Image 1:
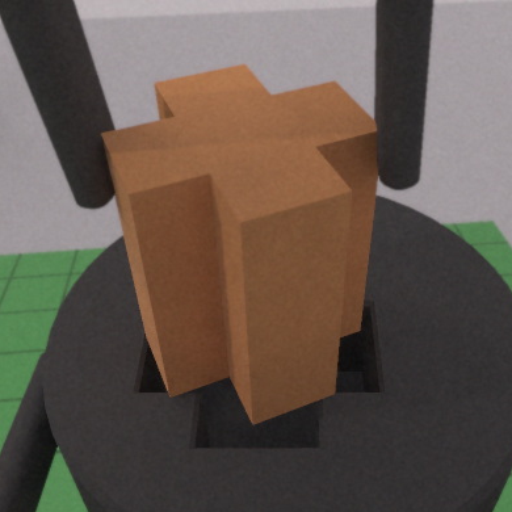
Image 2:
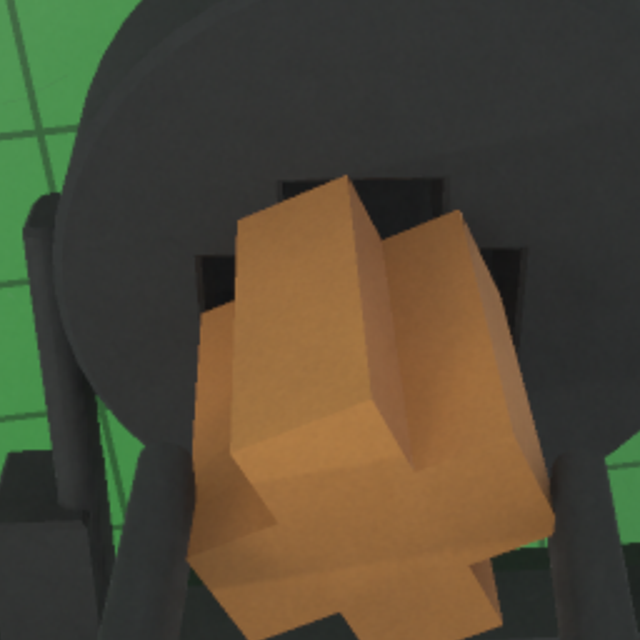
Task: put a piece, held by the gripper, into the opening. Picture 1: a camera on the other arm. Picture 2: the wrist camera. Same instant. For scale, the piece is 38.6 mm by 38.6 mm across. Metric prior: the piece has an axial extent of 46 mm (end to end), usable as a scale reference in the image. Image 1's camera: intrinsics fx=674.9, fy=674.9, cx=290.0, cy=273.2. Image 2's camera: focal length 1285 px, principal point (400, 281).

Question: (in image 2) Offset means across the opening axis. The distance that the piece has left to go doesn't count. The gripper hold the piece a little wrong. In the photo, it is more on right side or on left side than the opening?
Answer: Left side
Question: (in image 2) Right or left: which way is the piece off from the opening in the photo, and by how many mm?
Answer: Left, 1 mm
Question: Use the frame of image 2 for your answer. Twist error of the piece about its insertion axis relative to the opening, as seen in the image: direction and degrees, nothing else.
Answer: counterclockwise 24°
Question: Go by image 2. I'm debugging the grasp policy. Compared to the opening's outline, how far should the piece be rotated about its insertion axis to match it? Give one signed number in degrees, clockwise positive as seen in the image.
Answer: 24°
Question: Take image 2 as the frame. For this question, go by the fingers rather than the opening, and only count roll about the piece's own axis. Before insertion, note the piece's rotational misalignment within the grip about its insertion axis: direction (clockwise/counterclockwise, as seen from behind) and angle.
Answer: Counterclockwise, 24°
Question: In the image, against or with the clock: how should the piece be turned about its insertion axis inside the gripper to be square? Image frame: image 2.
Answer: with the clock
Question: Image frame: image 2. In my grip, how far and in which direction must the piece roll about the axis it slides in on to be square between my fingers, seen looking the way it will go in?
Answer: 24° clockwise
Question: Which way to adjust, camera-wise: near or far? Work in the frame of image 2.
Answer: Far.
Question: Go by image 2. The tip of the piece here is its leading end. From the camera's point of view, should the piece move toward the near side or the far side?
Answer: Toward the far side.
